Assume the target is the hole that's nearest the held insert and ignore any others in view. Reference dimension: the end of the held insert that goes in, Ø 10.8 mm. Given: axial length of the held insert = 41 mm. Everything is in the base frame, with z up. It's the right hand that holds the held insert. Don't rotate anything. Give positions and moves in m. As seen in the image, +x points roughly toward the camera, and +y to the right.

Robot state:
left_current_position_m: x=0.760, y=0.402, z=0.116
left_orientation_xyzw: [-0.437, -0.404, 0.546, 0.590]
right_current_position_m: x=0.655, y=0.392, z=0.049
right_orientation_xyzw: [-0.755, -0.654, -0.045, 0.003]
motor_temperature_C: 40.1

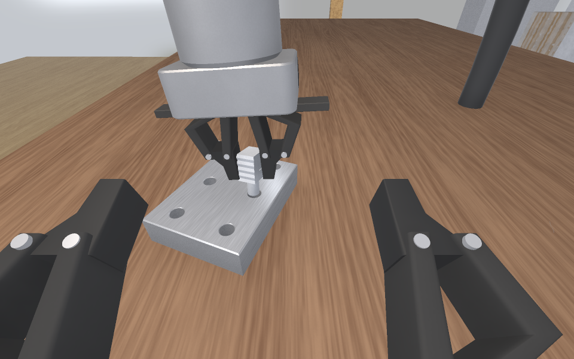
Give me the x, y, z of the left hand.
x=0.760, y=0.402, z=0.116
